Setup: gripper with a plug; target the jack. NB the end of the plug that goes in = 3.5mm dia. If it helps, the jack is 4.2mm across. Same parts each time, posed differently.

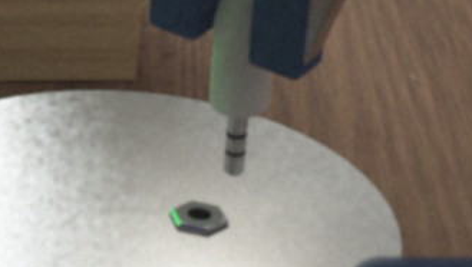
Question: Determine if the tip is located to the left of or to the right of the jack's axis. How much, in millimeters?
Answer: Right, 5 mm

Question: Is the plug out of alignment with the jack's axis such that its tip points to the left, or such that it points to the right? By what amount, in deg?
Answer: Right, 3 degrees

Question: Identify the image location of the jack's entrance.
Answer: (199, 214)

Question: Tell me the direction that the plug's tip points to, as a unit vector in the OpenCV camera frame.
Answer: [-0.02, 0.75, 0.66]

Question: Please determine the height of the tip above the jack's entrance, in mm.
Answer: 4 mm

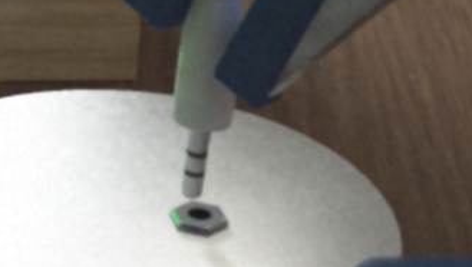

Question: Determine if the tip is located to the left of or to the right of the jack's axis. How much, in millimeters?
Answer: Left, 2 mm

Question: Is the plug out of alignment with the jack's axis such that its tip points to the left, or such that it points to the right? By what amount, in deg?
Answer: Left, 1 degree

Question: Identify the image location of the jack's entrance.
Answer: (199, 214)

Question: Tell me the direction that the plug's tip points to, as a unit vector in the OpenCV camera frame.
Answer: [-0.10, 0.83, 0.55]

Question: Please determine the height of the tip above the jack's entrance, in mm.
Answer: 3 mm

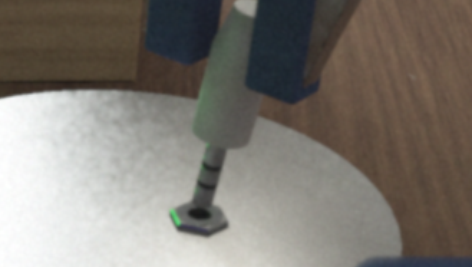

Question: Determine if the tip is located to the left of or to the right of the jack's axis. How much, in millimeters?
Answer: 0 mm

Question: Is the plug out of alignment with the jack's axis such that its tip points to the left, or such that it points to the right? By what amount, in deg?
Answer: Left, 7 degrees

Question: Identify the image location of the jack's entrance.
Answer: (199, 214)

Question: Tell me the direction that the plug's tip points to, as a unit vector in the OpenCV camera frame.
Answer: [-0.20, 0.78, 0.59]

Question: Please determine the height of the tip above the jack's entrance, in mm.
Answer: 2 mm

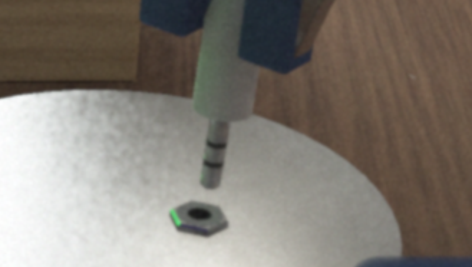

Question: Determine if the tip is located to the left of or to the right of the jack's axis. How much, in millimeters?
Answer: Right, 1 mm

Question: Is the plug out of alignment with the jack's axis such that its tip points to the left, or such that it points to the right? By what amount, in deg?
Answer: Left, 2 degrees

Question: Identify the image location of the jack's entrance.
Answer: (199, 214)

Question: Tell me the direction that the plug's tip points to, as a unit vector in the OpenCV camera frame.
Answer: [-0.12, 0.84, 0.53]

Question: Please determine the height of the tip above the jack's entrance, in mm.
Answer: 4 mm

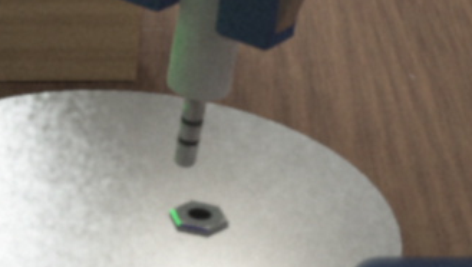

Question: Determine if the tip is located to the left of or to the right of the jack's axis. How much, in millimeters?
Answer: Left, 3 mm

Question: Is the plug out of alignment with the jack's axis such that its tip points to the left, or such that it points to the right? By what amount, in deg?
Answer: Left, 3 degrees

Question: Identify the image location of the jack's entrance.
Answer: (199, 214)

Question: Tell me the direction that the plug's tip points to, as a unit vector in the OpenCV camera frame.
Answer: [-0.14, 0.79, 0.60]

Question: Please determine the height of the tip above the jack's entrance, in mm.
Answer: 12 mm

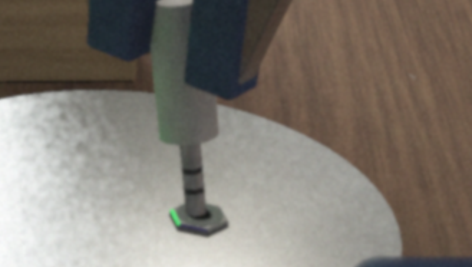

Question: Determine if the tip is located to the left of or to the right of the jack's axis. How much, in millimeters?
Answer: Left, 1 mm

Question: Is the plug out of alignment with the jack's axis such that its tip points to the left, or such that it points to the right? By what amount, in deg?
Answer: Right, 11 degrees

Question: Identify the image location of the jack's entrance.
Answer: (199, 214)

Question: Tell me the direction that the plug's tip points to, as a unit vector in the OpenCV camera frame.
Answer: [0.10, 0.89, 0.45]

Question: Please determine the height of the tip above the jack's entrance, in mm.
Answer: 0 mm

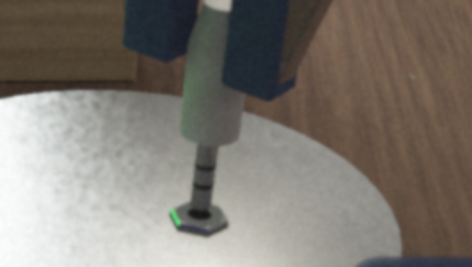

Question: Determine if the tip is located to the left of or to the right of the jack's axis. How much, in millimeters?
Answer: 0 mm

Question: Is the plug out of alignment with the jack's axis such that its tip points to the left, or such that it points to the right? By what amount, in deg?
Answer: 0 degrees

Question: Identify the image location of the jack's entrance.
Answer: (199, 214)

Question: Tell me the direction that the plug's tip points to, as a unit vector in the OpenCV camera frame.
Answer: [-0.08, 0.82, 0.57]

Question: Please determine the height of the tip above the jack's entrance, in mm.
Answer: 1 mm

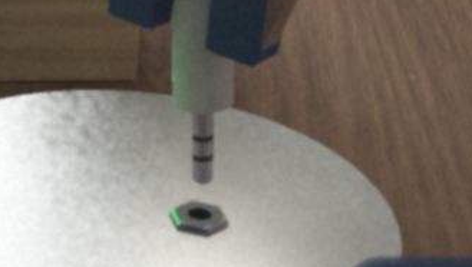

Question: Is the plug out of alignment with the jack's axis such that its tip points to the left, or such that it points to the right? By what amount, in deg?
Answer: Right, 6 degrees

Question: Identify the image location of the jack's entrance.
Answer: (199, 214)

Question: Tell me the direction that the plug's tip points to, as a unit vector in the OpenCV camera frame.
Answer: [0.02, 0.86, 0.51]

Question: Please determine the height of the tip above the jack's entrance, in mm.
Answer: 5 mm
